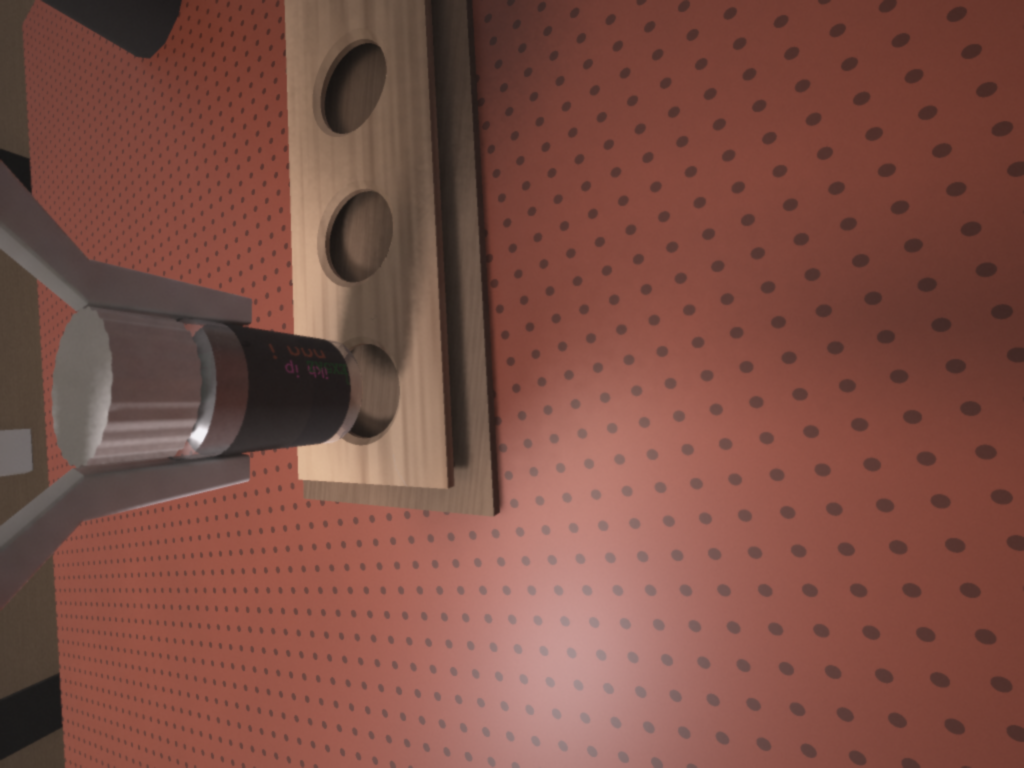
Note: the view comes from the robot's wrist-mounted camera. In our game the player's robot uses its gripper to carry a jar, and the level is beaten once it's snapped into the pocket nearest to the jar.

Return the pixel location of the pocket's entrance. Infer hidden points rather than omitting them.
x=358, y=390
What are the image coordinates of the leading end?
x=331, y=391
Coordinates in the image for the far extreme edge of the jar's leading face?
x=303, y=391
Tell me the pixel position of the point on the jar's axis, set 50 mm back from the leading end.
x=83, y=386
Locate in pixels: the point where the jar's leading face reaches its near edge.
x=362, y=391
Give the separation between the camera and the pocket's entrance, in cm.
13.2 cm
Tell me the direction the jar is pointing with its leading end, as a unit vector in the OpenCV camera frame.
[0.46, 0.04, 0.89]
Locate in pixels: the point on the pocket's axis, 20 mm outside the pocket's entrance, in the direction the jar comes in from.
x=301, y=391
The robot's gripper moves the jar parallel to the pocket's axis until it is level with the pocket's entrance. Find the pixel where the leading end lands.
x=364, y=391
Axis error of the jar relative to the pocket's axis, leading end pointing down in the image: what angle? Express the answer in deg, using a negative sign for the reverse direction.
1
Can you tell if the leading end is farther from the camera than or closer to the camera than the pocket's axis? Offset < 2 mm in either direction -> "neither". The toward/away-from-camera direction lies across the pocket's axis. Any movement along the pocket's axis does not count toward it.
Closer
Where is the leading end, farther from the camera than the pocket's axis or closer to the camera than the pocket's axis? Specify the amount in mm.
Closer, 2.6 mm
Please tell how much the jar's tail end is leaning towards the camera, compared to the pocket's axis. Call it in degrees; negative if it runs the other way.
-1
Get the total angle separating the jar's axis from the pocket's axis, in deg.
2 deg
